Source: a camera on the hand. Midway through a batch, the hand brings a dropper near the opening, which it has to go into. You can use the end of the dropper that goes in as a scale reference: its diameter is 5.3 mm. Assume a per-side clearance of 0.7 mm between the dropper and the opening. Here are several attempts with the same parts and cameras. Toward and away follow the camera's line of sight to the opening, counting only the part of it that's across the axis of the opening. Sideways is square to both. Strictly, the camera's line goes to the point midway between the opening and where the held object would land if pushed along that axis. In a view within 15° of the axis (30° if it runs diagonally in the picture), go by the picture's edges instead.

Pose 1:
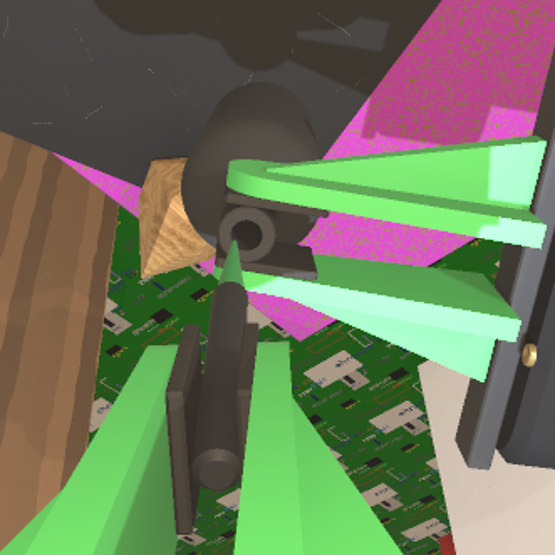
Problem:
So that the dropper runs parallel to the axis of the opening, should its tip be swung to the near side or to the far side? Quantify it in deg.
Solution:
Far side, 4 degrees
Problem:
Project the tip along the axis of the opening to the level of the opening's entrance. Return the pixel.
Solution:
(235, 235)

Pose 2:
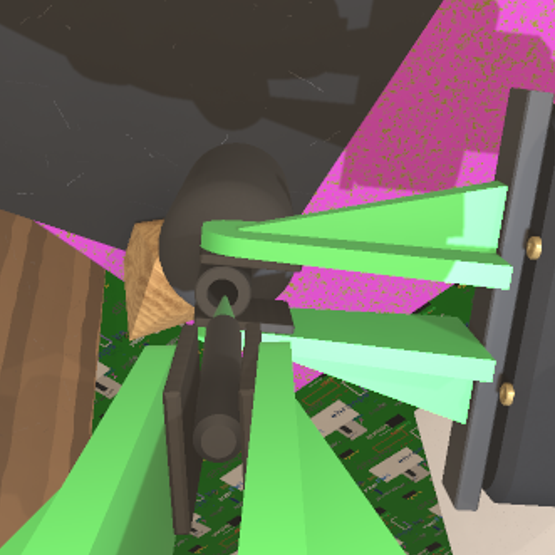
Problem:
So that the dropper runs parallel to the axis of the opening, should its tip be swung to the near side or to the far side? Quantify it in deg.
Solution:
Near side, 4 degrees
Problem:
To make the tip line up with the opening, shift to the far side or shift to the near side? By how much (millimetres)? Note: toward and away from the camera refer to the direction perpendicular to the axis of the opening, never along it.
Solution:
Far side, 1.1 mm
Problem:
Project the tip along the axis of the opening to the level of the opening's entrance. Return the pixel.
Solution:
(226, 289)

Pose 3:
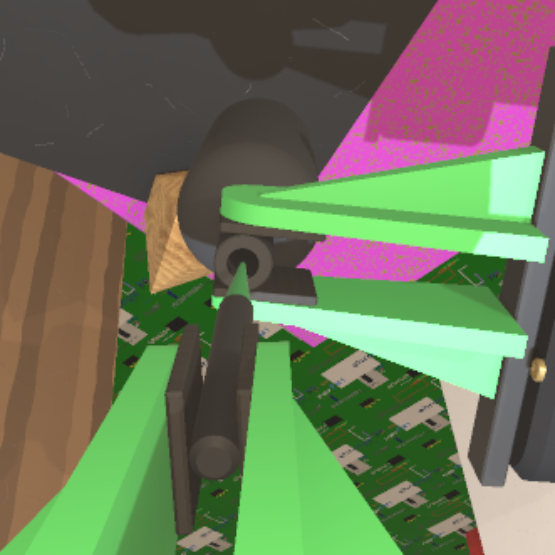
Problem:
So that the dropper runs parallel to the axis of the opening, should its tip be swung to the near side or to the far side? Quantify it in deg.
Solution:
0 degrees
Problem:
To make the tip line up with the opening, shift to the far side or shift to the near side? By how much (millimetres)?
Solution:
0.0 mm
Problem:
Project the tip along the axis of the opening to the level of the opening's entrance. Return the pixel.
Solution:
(242, 263)

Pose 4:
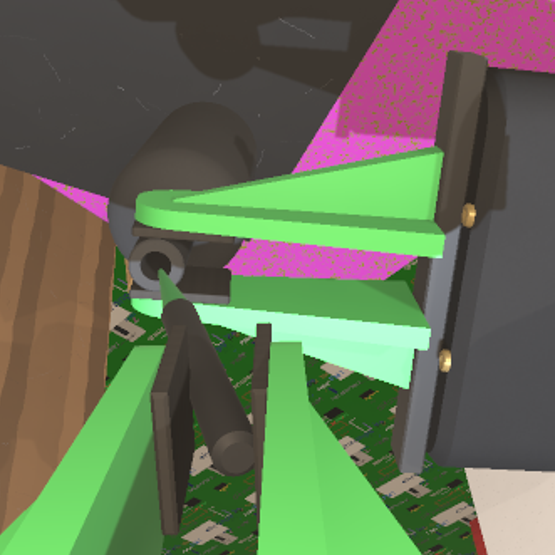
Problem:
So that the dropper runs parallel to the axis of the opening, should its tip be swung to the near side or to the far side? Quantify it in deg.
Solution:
Near side, 7 degrees
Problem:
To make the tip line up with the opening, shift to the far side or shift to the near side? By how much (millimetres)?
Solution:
Far side, 3.5 mm
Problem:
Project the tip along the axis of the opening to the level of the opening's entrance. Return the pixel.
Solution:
(167, 254)

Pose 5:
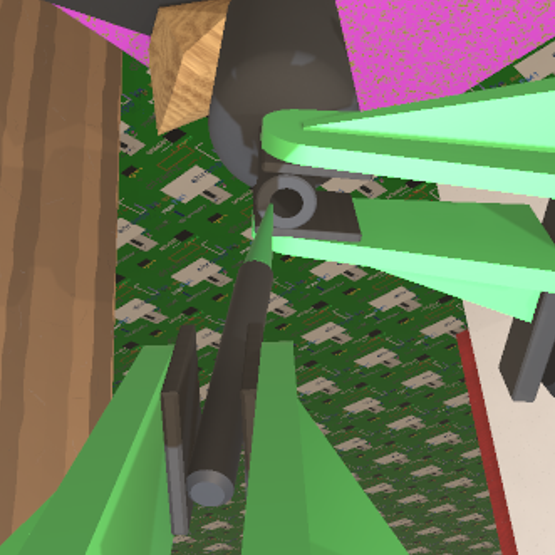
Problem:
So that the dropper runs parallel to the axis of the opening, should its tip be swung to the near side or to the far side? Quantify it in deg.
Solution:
0 degrees
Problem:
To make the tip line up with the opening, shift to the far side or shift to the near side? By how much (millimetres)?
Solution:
Near side, 0.4 mm
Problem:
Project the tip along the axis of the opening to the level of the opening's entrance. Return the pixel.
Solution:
(270, 205)

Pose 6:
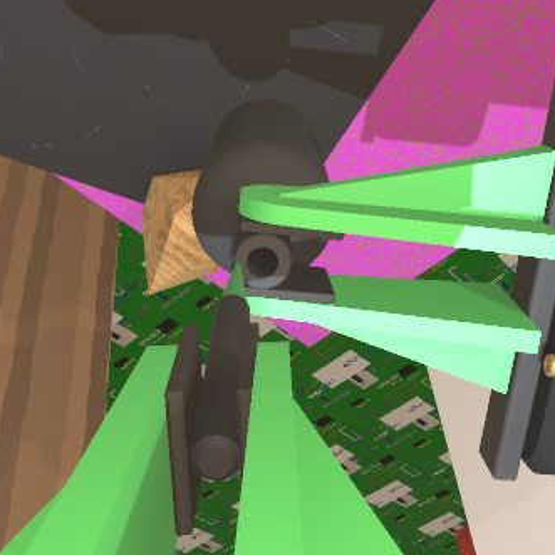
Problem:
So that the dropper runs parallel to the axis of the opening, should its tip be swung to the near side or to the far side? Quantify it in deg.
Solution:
0 degrees
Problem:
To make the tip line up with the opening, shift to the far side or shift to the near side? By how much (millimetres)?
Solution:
Far side, 0.1 mm
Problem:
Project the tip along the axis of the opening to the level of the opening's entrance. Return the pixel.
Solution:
(238, 260)

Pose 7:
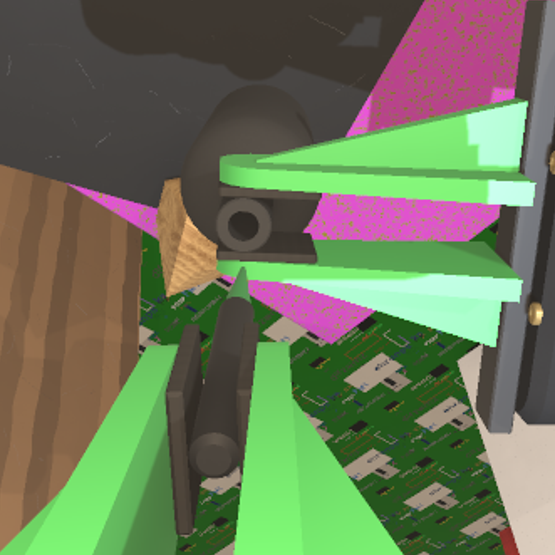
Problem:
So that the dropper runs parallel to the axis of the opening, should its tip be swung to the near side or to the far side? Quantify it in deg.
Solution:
0 degrees
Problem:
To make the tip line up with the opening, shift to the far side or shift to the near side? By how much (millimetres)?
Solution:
Near side, 6.2 mm
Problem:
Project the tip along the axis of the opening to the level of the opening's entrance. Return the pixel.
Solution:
(245, 254)
